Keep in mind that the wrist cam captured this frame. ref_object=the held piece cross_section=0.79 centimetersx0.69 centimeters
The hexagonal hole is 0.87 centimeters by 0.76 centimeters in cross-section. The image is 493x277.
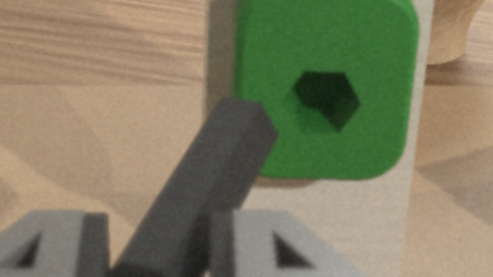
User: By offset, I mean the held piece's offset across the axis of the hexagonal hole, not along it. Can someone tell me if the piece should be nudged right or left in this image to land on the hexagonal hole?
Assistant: It should be nudged right.
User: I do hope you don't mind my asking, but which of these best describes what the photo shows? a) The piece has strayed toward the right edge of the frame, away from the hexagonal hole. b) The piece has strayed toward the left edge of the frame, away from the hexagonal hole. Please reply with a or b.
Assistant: b
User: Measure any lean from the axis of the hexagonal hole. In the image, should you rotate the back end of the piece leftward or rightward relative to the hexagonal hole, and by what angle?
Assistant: Rightward, 17°
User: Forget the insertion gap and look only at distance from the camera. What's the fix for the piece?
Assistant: Move it away from the camera.
